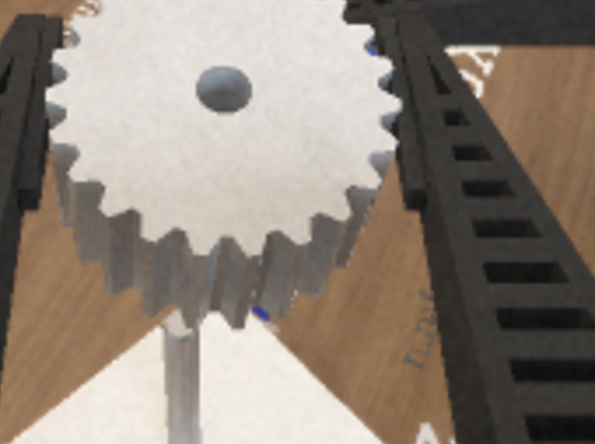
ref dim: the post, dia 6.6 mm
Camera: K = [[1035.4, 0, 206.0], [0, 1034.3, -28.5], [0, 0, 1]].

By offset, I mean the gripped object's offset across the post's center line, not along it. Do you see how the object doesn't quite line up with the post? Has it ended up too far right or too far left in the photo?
It's ended up too far right.
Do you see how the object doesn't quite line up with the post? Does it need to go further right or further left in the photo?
It needs to go further left.
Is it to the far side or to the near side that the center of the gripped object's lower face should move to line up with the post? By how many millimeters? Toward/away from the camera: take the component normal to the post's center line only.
far side, 6 mm
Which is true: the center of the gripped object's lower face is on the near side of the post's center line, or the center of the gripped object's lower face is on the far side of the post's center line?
near side
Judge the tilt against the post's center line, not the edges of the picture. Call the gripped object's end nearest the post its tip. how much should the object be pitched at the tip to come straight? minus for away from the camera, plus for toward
+9.7°
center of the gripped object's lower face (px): (213, 176)
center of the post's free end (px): (180, 323)
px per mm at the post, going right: 5.7
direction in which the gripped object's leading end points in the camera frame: [-0.06, 0.63, 0.77]
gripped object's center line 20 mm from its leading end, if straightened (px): (213, 78)
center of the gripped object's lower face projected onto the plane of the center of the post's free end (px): (211, 352)
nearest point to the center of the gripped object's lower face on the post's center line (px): (175, 145)
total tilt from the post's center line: 10.2°
